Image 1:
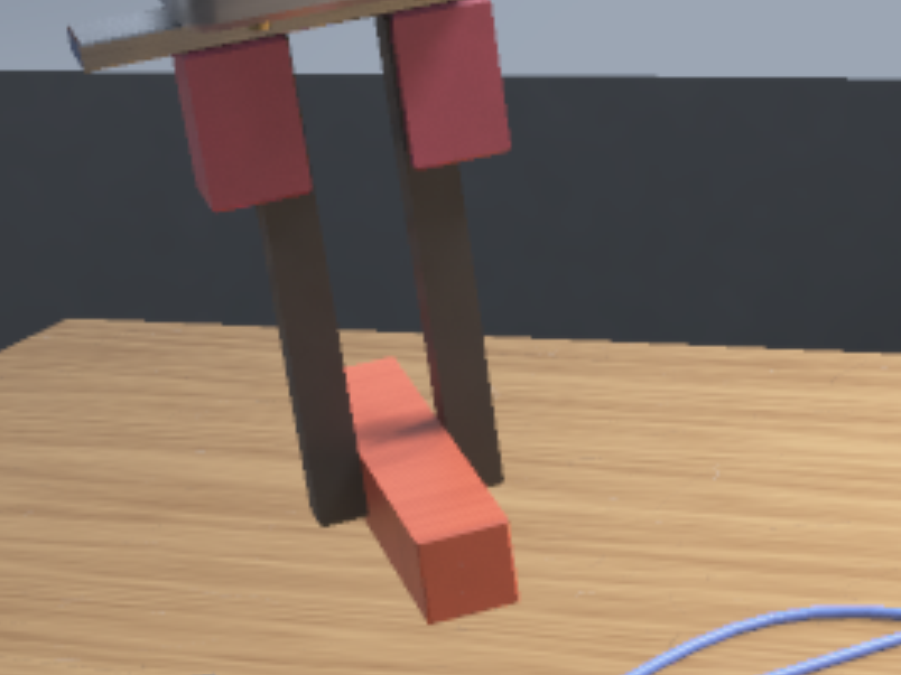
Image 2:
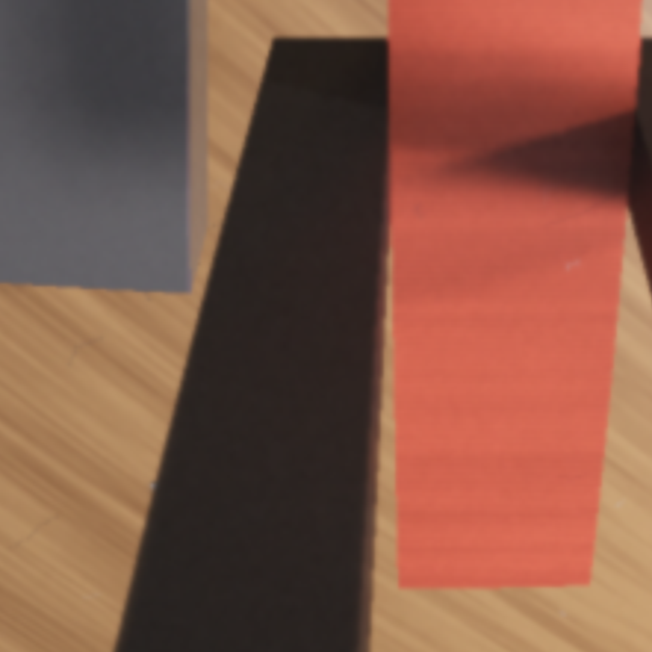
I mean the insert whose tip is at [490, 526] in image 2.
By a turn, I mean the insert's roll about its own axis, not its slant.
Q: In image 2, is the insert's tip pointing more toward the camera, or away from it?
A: Away
